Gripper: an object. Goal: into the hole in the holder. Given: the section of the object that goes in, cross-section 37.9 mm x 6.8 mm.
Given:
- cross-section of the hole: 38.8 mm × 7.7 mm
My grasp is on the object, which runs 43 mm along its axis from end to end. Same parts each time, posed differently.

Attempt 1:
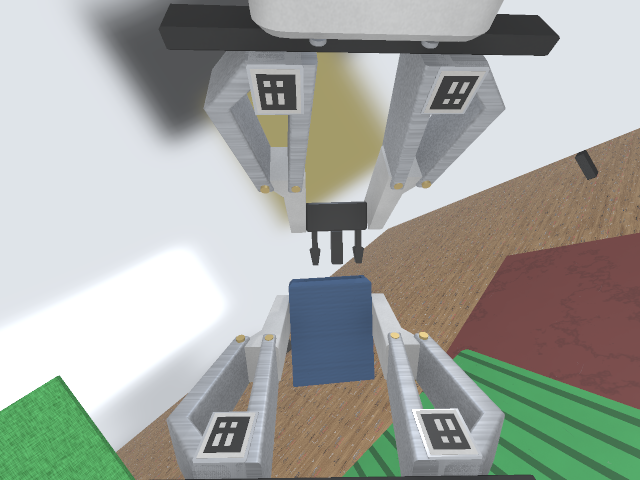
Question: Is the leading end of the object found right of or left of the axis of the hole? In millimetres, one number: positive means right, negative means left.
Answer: 3.1
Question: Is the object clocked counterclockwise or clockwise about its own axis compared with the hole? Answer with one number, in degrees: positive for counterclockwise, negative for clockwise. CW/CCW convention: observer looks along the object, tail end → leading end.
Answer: 0

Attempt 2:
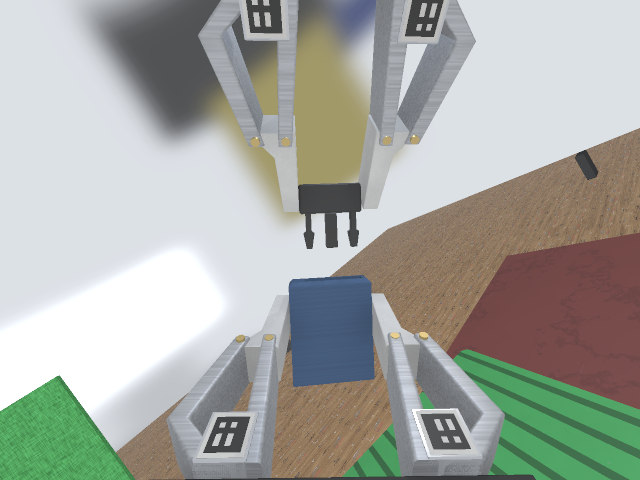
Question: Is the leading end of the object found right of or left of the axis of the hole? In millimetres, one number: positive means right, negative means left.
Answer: 0.0
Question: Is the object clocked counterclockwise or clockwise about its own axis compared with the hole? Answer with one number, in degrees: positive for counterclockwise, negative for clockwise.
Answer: 0

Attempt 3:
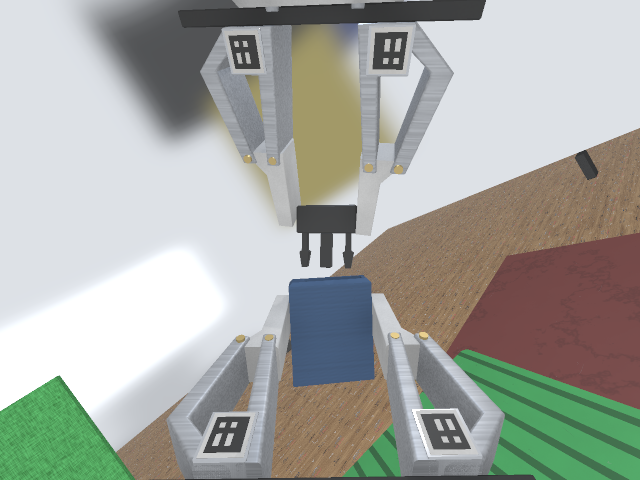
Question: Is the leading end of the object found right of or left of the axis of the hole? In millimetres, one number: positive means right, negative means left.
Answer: -4.3
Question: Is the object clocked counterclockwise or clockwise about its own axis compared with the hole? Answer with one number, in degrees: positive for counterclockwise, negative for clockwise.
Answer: -16

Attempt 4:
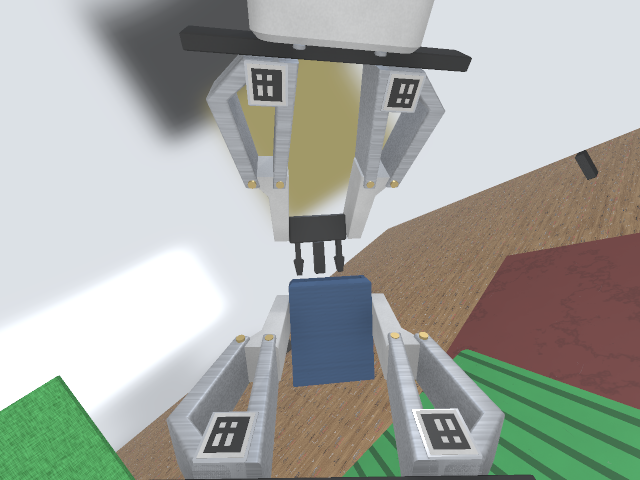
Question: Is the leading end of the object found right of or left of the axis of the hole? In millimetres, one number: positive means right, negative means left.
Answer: -9.2
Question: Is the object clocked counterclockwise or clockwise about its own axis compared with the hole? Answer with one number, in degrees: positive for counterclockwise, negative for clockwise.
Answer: 4

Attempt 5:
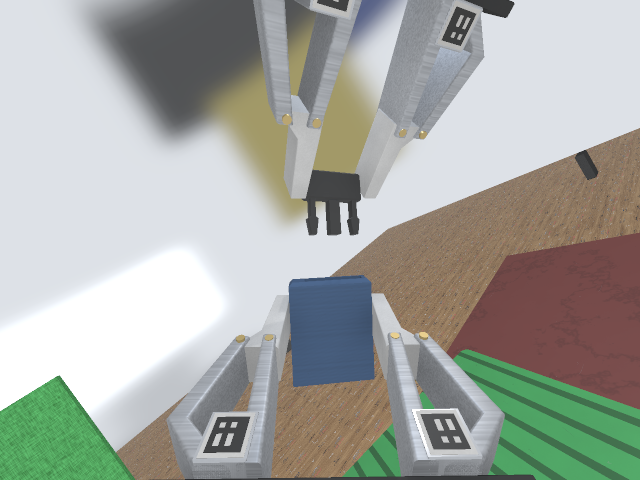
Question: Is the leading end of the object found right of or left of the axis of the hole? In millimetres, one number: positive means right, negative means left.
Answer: 1.9
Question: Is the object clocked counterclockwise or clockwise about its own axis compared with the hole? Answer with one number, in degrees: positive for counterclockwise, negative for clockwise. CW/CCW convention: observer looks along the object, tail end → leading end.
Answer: 17

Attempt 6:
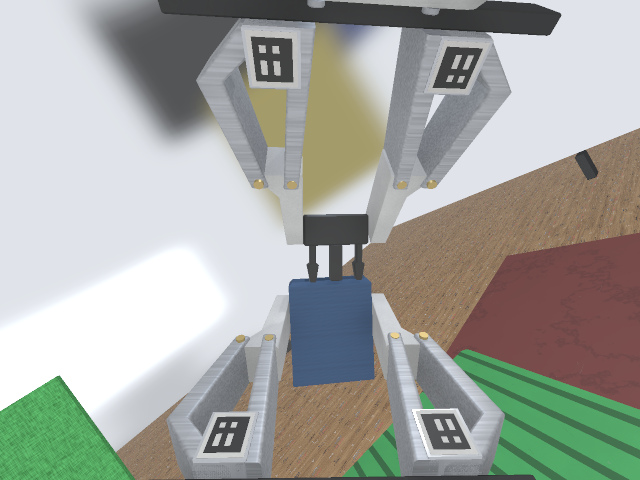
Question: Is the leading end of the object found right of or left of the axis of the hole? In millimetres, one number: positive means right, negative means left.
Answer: 1.7
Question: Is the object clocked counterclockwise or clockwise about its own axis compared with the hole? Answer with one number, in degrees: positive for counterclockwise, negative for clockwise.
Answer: 4

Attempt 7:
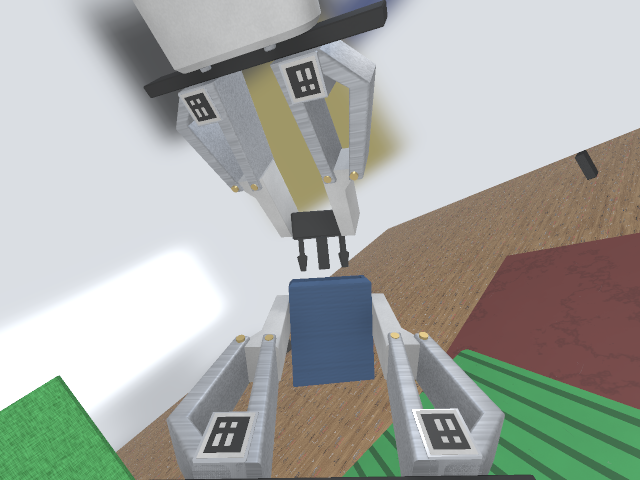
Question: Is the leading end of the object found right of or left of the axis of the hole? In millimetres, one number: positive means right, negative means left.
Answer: -5.8
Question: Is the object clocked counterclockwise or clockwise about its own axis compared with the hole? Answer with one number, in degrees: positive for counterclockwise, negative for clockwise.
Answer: 2

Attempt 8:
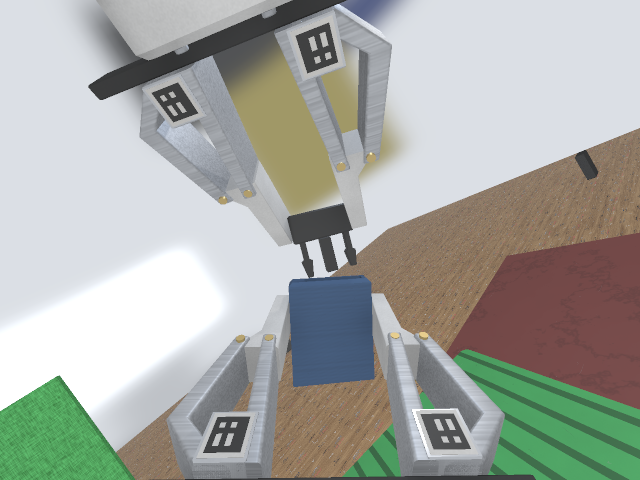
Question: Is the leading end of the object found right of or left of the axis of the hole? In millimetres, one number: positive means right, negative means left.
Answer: -0.3
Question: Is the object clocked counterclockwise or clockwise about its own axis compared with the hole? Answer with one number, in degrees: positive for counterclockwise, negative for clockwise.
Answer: 4
